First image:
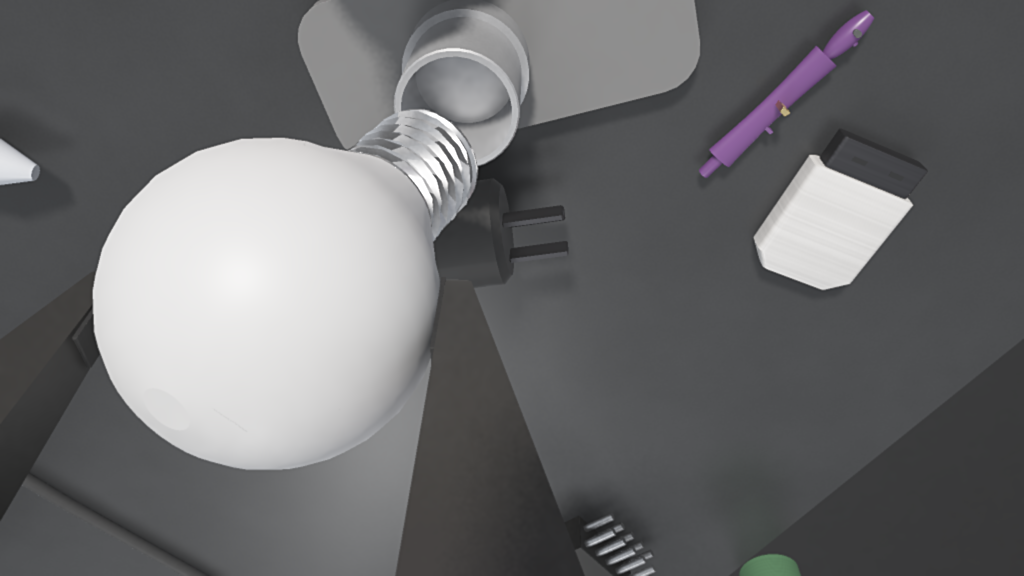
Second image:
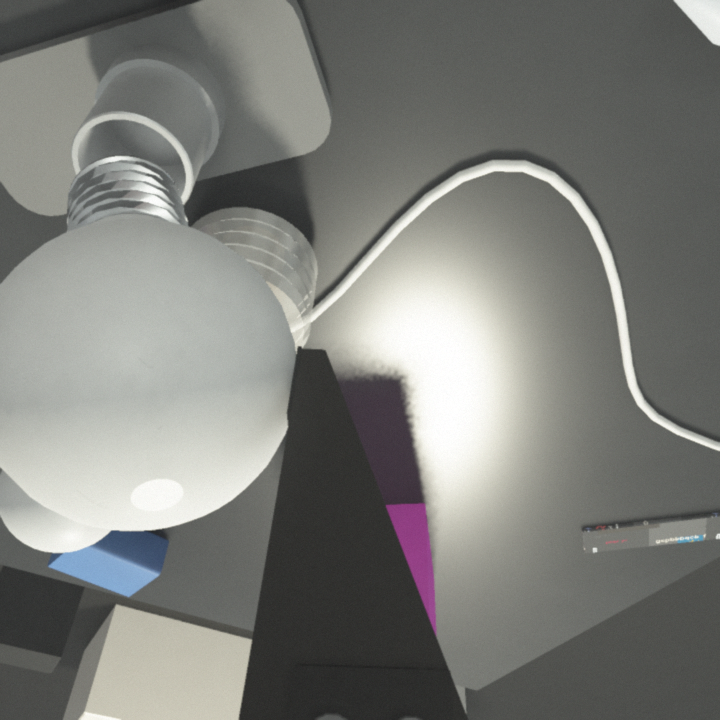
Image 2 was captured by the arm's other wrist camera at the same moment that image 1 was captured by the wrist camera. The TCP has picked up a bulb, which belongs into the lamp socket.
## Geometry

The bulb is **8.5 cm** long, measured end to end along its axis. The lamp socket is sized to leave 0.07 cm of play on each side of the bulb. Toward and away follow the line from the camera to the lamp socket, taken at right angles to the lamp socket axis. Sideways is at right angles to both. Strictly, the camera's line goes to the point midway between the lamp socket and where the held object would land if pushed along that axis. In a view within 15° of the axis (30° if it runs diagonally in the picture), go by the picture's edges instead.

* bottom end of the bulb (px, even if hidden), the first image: (427, 160)
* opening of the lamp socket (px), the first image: (456, 112)
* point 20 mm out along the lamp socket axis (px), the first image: (448, 146)
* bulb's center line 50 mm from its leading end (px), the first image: (305, 277)
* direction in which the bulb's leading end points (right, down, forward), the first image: [0.34, -0.54, 0.77]
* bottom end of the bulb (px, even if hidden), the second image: (125, 202)
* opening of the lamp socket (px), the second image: (132, 169)
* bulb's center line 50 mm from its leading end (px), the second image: (141, 343)
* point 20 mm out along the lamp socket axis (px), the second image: (110, 212)
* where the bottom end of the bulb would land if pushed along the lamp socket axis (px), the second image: (147, 158)
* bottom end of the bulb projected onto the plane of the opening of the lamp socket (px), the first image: (437, 124)
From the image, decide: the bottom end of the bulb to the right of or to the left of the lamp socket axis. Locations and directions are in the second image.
right
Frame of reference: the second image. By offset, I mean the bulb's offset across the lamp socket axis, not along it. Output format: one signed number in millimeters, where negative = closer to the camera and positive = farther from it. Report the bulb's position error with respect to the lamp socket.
-5
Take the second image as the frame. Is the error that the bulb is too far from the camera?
No
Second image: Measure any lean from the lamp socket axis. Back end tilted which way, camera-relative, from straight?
Toward the camera.
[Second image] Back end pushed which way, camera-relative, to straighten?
Away from the camera.
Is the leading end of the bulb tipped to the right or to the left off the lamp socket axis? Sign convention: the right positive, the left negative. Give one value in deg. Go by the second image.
-15.1
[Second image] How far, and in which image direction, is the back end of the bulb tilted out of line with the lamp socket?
15.1° to the right
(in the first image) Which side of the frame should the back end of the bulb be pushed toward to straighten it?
Right
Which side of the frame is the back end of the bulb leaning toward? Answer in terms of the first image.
Left
